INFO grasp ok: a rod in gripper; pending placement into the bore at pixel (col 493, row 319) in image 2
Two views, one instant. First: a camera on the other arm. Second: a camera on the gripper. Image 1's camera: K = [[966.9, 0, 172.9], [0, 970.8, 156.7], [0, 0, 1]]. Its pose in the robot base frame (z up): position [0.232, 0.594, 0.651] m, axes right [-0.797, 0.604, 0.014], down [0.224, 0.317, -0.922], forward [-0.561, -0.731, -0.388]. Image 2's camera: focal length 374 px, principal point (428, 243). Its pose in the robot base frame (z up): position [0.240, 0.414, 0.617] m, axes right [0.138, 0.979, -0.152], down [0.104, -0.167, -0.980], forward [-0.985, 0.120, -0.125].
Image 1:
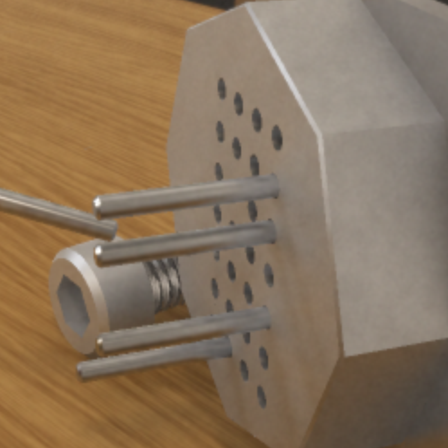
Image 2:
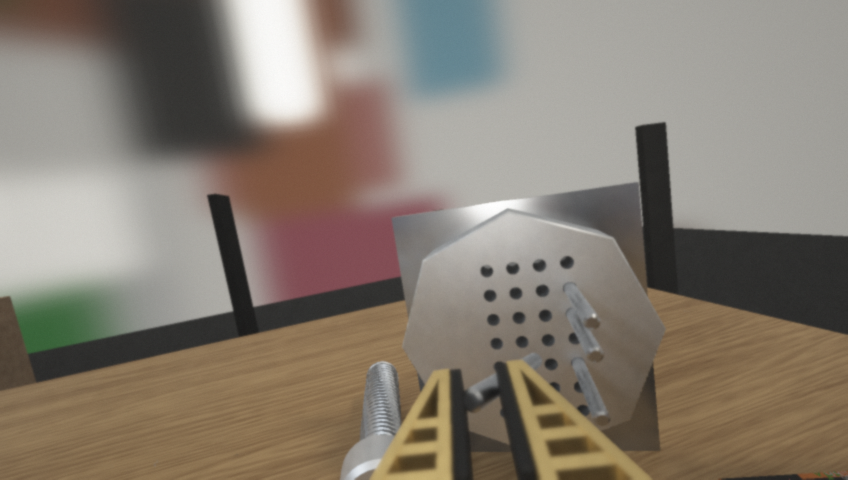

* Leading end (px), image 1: (115, 232)
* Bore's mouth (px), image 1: (218, 173)
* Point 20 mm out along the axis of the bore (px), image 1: (128, 184)
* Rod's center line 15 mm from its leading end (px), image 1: (41, 211)
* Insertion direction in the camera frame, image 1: [0.95, -0.11, 0.29]
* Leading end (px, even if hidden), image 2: (535, 360)
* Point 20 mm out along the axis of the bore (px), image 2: (492, 341)
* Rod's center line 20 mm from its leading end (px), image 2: (515, 372)
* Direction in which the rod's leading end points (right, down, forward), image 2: [0.49, 0.11, 0.86]
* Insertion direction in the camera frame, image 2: [0.19, -0.15, 0.97]
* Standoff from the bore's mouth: 26 mm
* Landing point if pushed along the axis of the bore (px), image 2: (528, 327)
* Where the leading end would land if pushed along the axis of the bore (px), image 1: (239, 215)

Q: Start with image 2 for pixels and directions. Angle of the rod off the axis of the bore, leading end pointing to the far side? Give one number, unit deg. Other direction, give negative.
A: 17

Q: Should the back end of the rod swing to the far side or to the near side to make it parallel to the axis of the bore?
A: Far side

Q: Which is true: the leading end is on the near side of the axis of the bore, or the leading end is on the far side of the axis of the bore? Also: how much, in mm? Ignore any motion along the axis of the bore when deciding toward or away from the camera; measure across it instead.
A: 3 mm to the far side

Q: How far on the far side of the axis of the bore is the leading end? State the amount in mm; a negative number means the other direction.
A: 3

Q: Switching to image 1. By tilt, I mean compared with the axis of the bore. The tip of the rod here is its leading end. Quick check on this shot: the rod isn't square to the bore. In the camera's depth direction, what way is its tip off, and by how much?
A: Toward the camera, 7°

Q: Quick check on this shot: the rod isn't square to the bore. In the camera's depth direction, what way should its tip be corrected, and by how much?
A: Away from the camera, 7°

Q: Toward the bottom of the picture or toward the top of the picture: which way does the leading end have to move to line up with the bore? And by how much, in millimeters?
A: 9 mm up
